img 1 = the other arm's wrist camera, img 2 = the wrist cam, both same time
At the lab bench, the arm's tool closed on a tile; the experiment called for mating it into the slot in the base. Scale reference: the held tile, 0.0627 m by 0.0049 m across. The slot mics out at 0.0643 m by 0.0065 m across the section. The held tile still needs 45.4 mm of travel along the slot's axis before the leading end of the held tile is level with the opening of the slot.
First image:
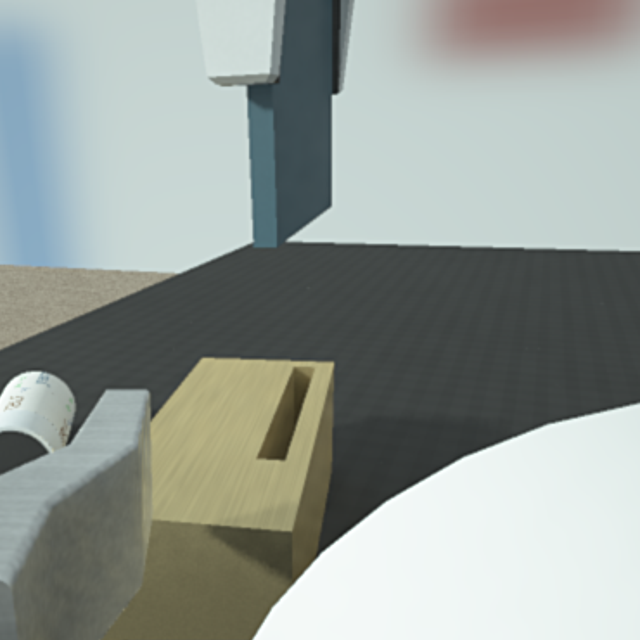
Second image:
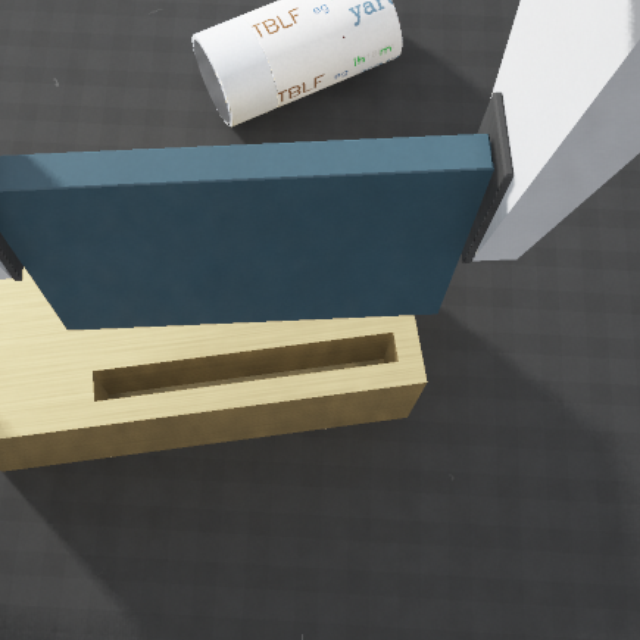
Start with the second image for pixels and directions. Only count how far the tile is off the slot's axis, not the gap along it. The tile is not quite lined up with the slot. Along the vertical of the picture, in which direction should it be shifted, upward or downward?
Upward
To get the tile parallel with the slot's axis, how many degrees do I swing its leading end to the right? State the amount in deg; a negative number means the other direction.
-1
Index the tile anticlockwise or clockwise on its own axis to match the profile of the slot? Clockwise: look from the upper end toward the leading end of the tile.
Anticlockwise
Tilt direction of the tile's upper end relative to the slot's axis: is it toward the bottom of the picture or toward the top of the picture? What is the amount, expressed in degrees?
1 deg up
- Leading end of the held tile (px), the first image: (298,224)
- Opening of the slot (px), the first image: (290,406)
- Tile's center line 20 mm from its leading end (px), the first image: (297,133)
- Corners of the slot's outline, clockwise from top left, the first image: (293,366), (315,367), (285,460), (255,458)
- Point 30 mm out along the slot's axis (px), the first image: (290,291)
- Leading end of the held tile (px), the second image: (252,309)
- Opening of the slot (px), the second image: (245,366)
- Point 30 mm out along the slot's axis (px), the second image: (241,326)
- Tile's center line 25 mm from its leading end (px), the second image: (245,256)
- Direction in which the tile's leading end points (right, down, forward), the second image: [0.02, 0.41, 0.91]
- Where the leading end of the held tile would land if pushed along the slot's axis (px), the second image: (257,373)
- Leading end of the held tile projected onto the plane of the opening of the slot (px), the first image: (298,403)
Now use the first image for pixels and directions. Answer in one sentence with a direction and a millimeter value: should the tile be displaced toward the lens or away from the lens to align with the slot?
It should be displaced 2 mm toward the lens.
